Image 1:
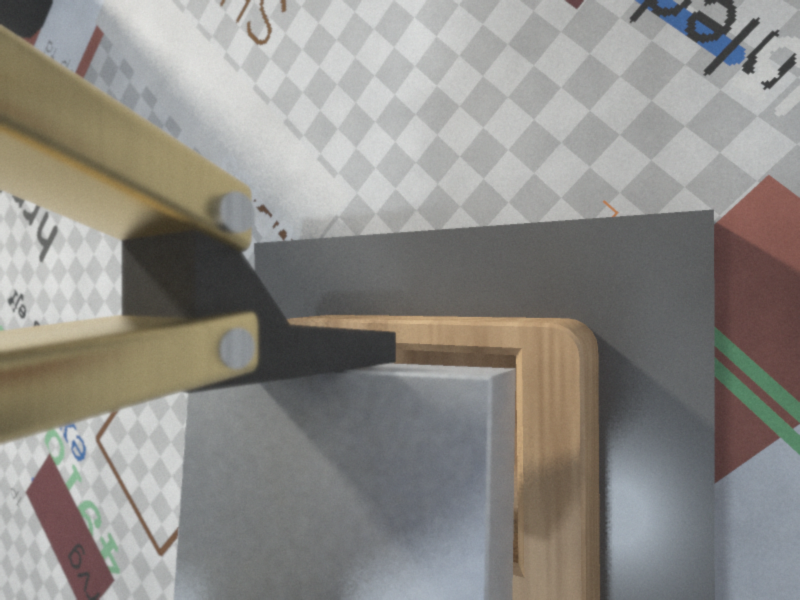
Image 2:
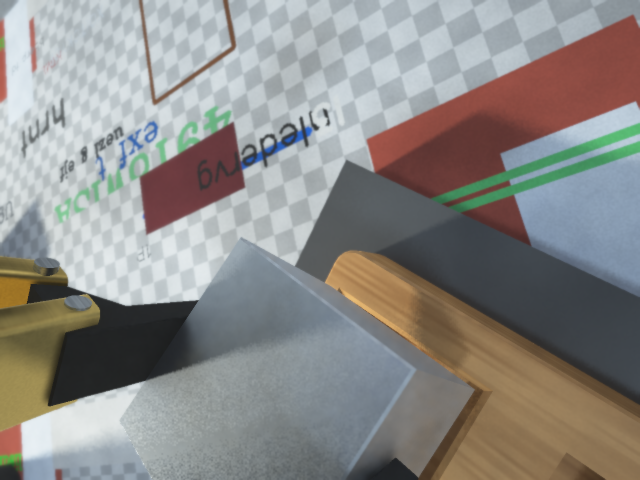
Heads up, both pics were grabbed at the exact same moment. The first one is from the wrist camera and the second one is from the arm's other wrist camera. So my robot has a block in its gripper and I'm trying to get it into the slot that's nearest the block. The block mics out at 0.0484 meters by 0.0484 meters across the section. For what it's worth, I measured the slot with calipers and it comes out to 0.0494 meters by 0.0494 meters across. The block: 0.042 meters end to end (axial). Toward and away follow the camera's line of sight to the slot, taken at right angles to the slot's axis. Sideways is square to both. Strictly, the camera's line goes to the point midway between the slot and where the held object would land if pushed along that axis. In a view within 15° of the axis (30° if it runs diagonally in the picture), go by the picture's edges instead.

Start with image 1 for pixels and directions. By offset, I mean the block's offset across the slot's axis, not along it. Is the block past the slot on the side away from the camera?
No
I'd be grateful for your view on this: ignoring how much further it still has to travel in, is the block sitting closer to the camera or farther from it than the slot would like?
closer
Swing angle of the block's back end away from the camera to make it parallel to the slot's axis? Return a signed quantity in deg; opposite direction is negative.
15
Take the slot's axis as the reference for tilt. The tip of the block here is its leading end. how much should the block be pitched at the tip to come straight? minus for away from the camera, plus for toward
+15°
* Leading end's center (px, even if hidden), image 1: (401, 475)
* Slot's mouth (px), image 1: (420, 448)
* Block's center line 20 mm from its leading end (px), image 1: (370, 498)
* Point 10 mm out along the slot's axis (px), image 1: (400, 459)
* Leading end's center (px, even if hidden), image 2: (344, 408)
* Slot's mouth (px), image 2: (366, 408)
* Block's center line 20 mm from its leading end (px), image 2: (303, 405)
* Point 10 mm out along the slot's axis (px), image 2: (351, 416)
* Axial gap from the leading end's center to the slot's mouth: 19.5 mm
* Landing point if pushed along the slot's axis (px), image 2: (375, 393)
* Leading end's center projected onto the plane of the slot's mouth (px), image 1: (439, 451)
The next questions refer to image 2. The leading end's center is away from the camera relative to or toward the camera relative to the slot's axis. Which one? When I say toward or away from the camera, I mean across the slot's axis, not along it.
Toward
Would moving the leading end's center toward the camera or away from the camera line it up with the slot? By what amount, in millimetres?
4.8 mm away
